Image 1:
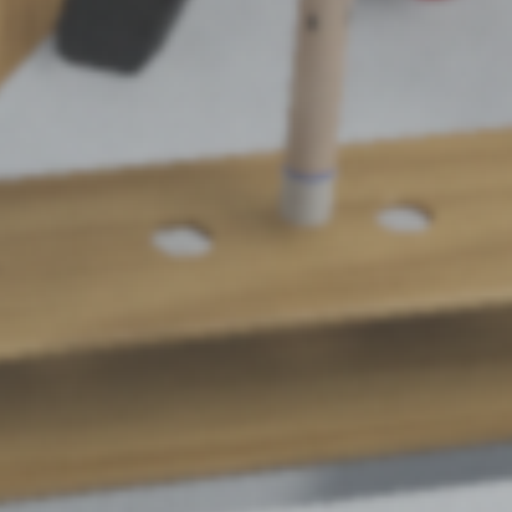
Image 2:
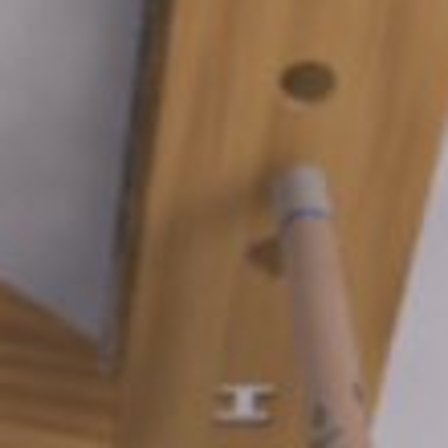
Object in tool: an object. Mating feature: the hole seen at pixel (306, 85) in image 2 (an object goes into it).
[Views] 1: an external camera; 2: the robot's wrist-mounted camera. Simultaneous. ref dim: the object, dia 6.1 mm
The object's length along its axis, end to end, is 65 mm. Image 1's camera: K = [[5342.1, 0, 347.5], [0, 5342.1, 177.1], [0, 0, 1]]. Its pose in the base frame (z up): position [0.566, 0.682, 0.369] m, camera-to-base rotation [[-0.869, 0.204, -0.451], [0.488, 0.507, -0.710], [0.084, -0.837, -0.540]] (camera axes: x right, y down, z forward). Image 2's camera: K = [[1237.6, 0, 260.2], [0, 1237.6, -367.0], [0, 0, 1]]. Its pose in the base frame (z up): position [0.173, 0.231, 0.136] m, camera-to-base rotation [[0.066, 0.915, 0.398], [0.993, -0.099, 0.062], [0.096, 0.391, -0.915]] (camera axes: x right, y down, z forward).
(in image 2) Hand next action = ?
Shift the object 2.8 mm to the right and 12.4 mm nearer to the camera. Then push it straight in.
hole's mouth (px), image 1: [403, 213]
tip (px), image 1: [304, 211]
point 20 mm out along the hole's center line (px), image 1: [419, 69]
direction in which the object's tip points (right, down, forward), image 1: [-0.08, 0.84, 0.54]
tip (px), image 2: [299, 184]
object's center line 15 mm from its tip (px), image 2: [316, 297]
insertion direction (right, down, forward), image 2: [-0.10, -0.39, 0.92]
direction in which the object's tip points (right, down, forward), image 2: [-0.10, -0.39, 0.92]
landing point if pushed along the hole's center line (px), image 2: [296, 169]
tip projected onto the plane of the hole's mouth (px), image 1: [303, 227]
